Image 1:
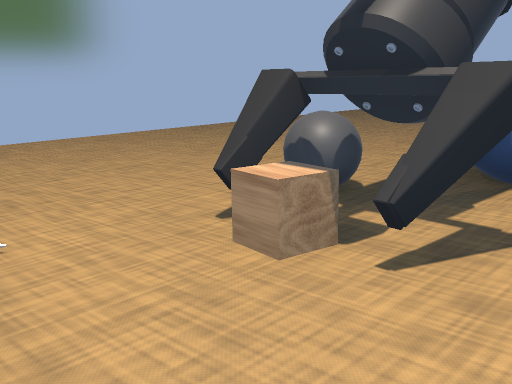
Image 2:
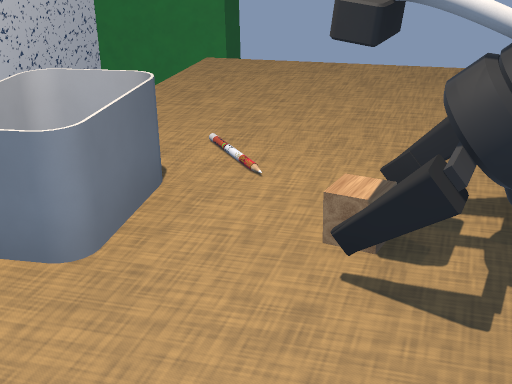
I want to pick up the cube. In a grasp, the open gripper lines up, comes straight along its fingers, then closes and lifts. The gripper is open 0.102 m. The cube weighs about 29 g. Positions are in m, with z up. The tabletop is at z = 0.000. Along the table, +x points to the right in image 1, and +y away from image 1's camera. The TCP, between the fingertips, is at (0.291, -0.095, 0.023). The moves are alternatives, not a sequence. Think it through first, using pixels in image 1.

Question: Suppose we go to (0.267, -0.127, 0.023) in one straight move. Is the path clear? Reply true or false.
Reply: Path of the gripper's tip: (292, 195) to (241, 211)
Height above the table: 0.023 m to 0.023 m
Nothing is in the way.
Answer: true

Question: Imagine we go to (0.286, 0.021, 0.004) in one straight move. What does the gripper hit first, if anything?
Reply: Path of the gripper's tip: (292, 195) to (274, 185)
Height above the table: 0.023 m to 0.004 m
After 0.049 m, the body of the gripper hits the ball at (323, 111).
Answer: The ball

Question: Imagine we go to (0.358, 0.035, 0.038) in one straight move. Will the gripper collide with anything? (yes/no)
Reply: Path of the gripper's tip: (292, 195) to (374, 134)
Height above the table: 0.023 m to 0.038 m
After 0.048 m, a finger hits the ball at (307, 120).
Answer: yes

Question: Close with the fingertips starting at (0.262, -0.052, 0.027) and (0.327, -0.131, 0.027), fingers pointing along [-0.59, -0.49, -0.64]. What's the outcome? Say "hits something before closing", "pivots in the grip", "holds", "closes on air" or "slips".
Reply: Open fingertips: (235, 172) and (384, 202)
Their height above the table: 0.027 m
Way in: clear.
The fingers overlap it by 0.013 m from their tips.
Width at the pads: 0.036 m
Once gripped, the pads press on it head-on.
Weight: about 29 g
Center of mass: (284, 206)
The pads can hold that.
Answer: holds

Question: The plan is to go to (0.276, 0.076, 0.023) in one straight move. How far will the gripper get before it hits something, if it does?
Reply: Path of the gripper's tip: (292, 195) to (258, 149)
Height above the table: 0.023 m to 0.023 m
After 0.124 m, a finger hits the ball at (344, 146).
Answer: About 0.124 m

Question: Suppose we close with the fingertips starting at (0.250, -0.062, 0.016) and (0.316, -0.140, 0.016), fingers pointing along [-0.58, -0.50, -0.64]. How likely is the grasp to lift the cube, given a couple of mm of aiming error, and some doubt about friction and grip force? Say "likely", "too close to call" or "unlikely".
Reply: Open fingertips: (212, 195) and (361, 234)
Their height above the table: 0.016 m
Way in: clear.
The fingers overlap it by 0.032 m from their tips.
Width at the pads: 0.037 m
Once gripped, the pads press on it head-on.
Weight: about 29 g
Center of mass: (284, 206)
The pads can hold that.
Answer: likely
